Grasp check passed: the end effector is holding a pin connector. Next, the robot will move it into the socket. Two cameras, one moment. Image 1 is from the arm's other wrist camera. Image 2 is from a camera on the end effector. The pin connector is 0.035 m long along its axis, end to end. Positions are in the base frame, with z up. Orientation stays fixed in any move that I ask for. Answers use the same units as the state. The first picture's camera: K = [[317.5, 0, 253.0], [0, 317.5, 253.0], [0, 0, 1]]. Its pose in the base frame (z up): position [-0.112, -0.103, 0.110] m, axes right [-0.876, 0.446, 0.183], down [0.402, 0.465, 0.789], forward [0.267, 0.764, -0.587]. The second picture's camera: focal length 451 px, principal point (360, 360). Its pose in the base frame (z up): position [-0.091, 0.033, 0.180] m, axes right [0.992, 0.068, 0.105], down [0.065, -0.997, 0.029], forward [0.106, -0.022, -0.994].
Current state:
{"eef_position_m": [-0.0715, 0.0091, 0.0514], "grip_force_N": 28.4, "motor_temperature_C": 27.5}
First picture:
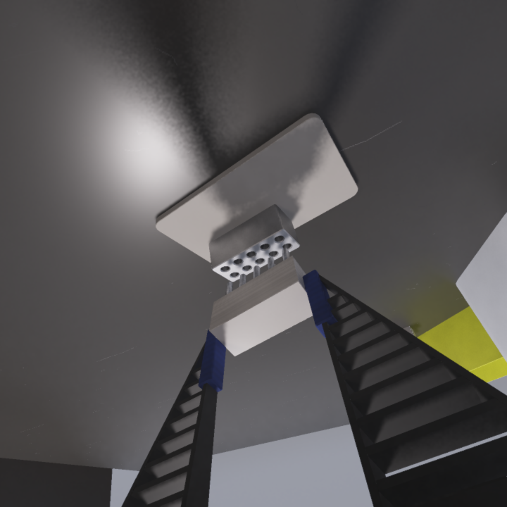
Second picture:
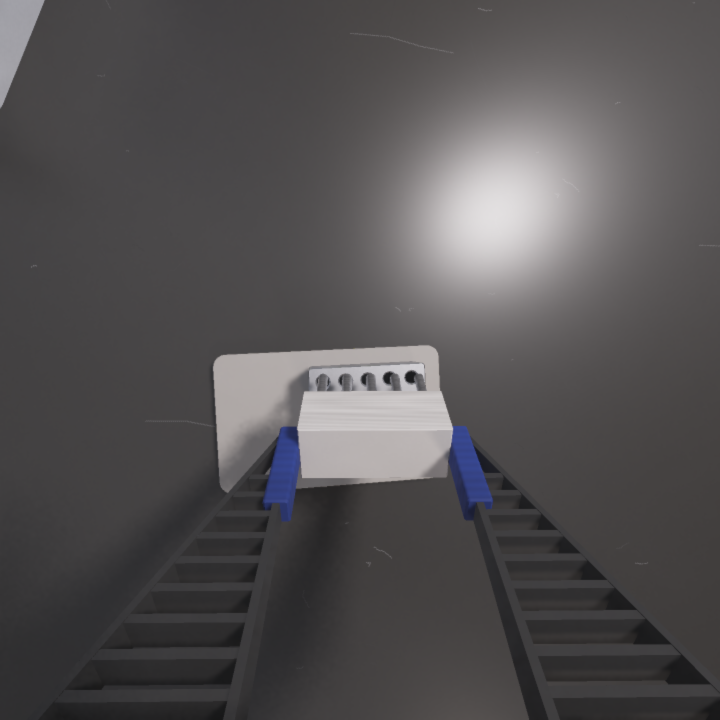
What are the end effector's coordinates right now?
[-0.0715, 0.0091, 0.0514]
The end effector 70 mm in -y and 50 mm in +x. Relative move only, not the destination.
[0.0500, -0.0700, 0.0000]
